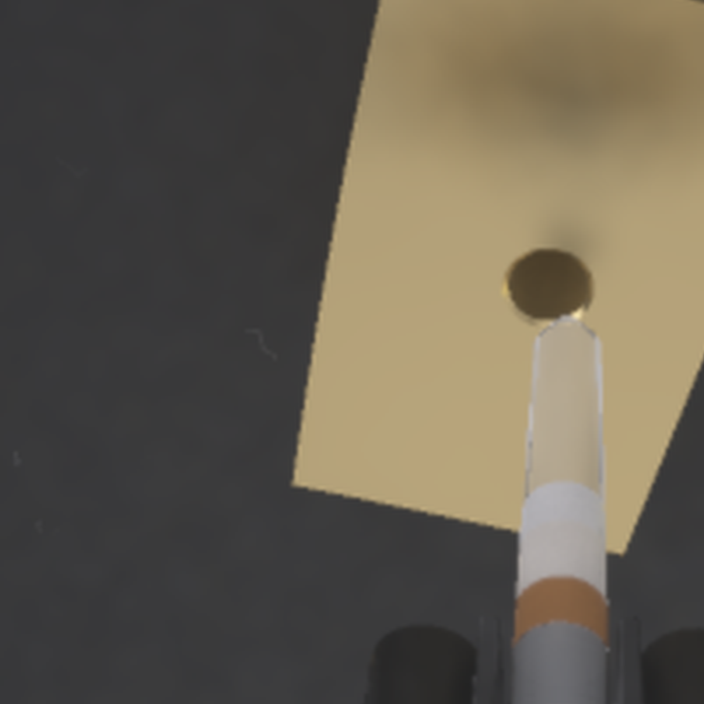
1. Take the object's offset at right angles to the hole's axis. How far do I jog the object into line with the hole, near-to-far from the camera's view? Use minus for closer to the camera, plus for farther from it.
-1 mm

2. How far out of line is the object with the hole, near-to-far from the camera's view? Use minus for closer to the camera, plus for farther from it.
+1 mm

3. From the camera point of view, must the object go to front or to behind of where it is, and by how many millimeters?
To front, 1 mm

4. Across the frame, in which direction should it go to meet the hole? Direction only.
left

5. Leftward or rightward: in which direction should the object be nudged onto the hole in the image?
Leftward
